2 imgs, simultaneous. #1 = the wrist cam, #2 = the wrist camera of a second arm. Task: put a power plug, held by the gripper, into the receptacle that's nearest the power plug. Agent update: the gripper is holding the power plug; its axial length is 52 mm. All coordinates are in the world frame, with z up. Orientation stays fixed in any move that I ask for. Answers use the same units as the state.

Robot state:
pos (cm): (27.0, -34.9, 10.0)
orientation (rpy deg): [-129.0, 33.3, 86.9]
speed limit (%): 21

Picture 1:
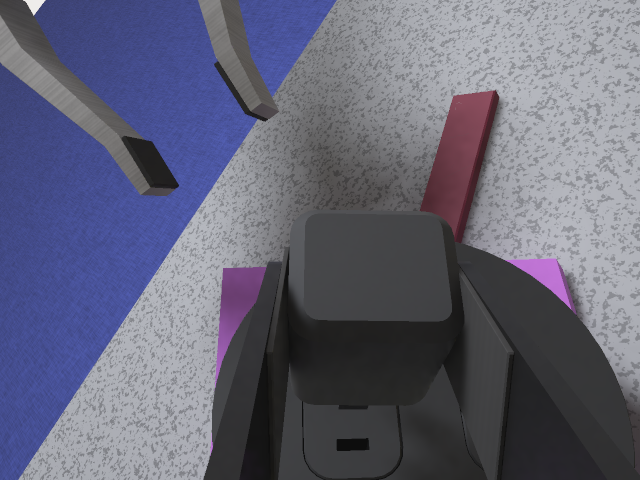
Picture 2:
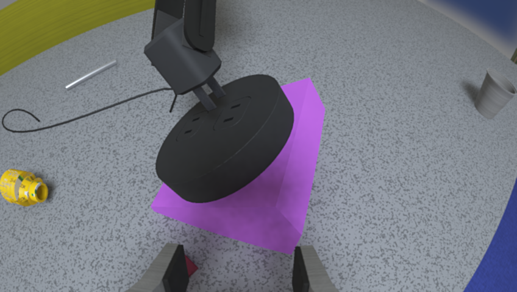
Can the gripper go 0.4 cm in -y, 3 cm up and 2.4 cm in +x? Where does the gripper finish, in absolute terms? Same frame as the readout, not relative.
(29.4, -35.3, 13.0)
